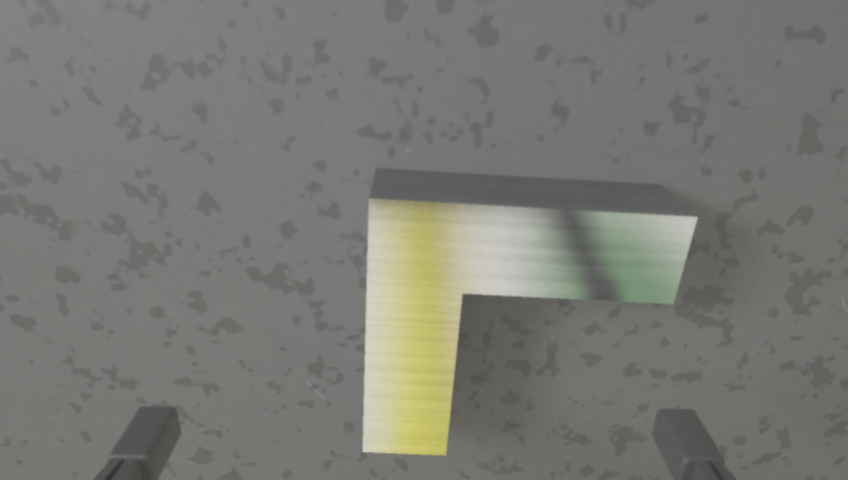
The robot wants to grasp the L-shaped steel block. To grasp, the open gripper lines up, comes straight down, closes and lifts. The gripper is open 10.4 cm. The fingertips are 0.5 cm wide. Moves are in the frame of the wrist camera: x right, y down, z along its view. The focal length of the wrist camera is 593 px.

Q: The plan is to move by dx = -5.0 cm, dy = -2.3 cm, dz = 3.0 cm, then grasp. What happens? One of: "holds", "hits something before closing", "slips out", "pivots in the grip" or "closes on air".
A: hits something before closing

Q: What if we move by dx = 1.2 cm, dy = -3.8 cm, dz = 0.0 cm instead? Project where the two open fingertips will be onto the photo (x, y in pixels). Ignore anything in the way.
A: [237, 248] and [710, 251]

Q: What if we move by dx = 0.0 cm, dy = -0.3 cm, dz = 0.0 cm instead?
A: [180, 406] and [653, 408]
